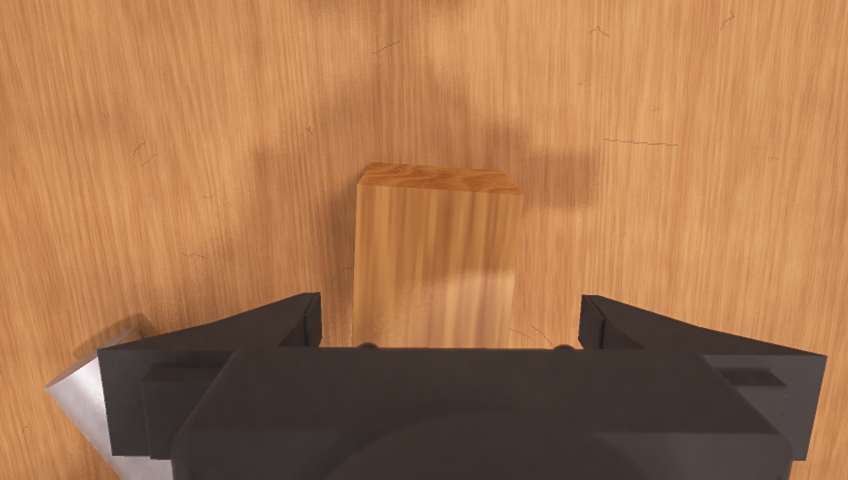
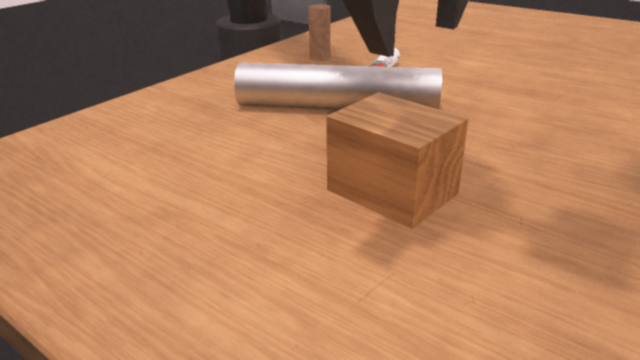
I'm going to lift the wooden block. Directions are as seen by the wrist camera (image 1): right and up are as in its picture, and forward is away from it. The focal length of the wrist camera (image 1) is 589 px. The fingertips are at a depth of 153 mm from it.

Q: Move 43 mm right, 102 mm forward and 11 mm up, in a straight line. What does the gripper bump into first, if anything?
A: The wooden block

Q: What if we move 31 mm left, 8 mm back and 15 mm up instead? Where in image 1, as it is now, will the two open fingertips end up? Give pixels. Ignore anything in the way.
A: (190, 257) and (463, 260)

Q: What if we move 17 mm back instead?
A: (309, 323) and (598, 326)

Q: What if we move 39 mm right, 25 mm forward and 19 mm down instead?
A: (466, 367) and (687, 369)

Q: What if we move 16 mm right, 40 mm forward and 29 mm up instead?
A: (391, 210) and (595, 212)
